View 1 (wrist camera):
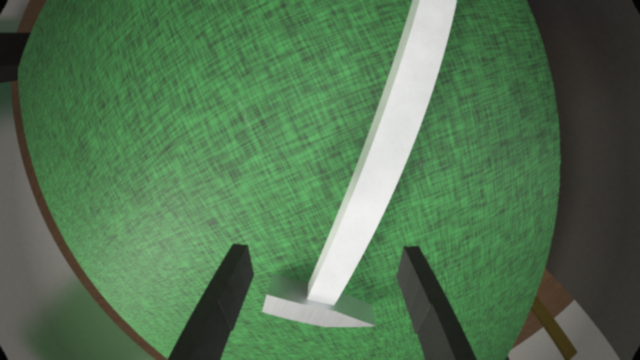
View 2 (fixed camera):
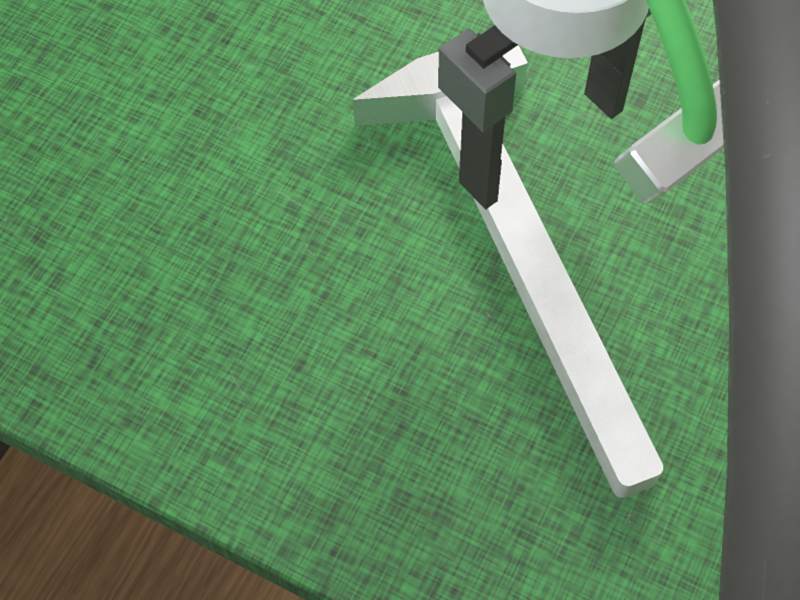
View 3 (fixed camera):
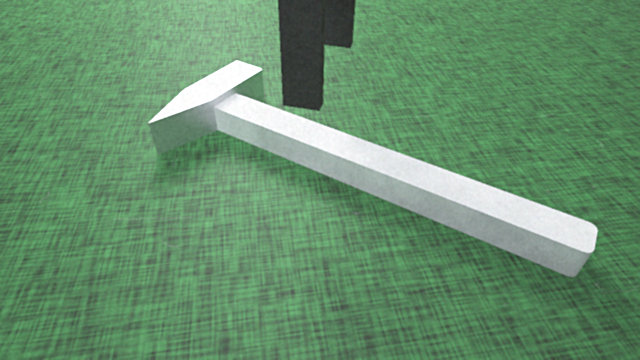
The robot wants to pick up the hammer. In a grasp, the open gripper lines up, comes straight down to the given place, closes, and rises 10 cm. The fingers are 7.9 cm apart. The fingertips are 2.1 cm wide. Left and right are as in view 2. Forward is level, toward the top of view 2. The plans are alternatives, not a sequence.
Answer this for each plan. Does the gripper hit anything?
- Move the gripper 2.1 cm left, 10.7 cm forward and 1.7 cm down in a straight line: No
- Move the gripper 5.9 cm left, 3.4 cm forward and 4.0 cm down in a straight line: Yes
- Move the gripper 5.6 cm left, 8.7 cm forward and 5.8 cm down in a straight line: Yes
